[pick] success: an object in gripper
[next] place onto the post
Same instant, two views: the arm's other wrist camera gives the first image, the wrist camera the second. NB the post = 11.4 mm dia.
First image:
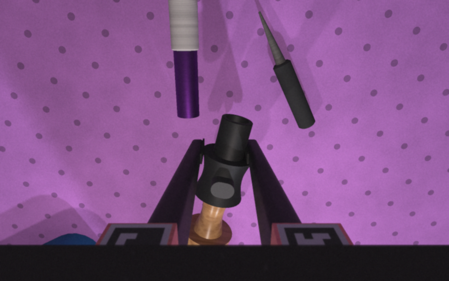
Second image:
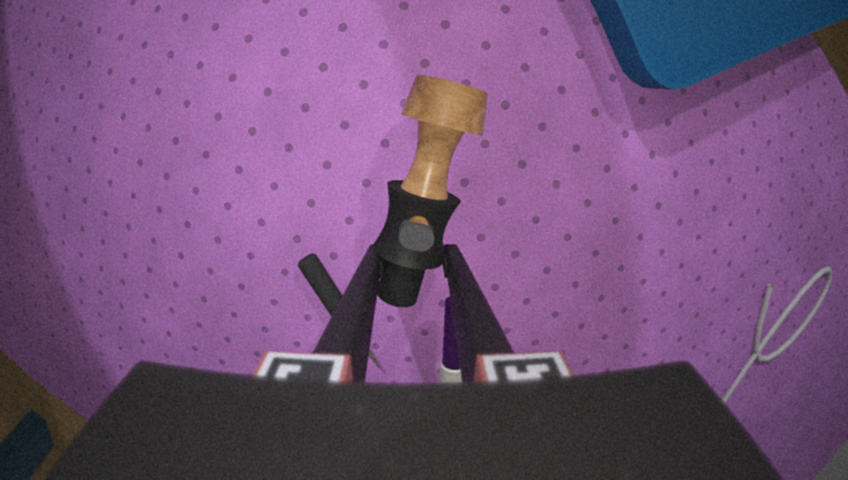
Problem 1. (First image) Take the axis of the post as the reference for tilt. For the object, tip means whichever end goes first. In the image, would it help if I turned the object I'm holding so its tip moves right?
No
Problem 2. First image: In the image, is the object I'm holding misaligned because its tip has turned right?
Yes
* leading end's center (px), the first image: (237, 119)
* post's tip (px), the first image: (188, 115)
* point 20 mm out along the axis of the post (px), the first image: (190, 151)
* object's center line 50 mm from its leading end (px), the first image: (215, 199)
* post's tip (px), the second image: (458, 301)
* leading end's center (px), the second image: (396, 296)
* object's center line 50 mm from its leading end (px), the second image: (427, 179)
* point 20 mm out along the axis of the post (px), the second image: (460, 256)
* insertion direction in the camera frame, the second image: [0.00, 0.94, 0.35]
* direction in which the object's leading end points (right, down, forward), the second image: [-0.24, 0.91, 0.35]
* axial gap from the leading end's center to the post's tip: 0.2 cm
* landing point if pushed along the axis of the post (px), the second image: (396, 301)
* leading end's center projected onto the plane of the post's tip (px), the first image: (237, 115)
